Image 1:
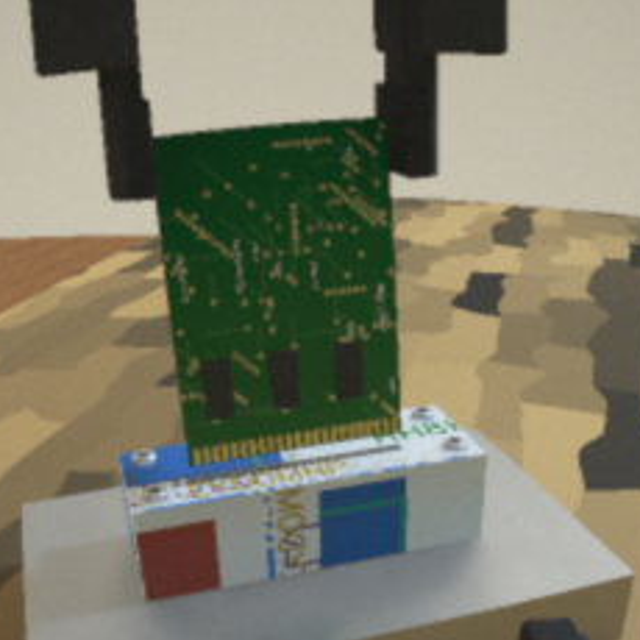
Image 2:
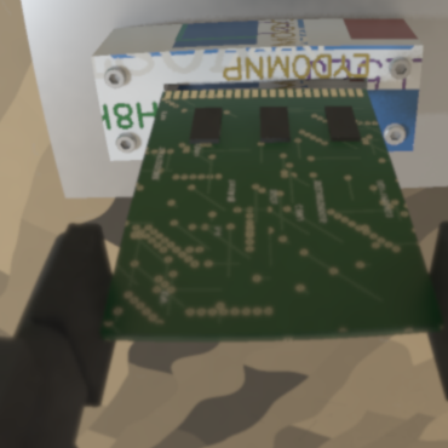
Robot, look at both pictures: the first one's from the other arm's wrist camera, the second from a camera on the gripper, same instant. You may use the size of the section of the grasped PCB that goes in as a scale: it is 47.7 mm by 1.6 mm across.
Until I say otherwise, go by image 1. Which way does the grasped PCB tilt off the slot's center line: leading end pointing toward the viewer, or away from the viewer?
Toward

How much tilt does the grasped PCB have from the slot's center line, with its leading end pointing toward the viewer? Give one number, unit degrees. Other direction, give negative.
4

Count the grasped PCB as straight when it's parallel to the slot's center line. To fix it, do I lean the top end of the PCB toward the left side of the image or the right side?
Right side

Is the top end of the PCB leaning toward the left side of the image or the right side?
Left side

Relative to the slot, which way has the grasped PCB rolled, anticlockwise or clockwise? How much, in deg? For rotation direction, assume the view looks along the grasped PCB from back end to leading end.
2° clockwise
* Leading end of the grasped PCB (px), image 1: [297, 448]
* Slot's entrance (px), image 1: [297, 463]
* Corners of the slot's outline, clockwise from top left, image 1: [185, 479], [398, 443], [404, 449], [188, 485]
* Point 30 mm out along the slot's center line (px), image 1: [291, 332]
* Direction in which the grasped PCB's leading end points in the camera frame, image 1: [0.08, 0.89, 0.45]
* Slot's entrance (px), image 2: [265, 85]
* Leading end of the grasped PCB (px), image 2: [264, 91]
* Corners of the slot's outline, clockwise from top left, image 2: [163, 83], [367, 77], [367, 88], [164, 95]
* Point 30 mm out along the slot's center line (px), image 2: [264, 148]
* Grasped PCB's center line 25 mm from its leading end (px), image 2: [266, 153]
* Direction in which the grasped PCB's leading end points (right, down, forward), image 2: [-0.07, -0.58, 0.81]
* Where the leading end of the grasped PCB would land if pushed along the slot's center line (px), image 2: [264, 85]
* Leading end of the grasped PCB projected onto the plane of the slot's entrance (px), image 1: [297, 463]
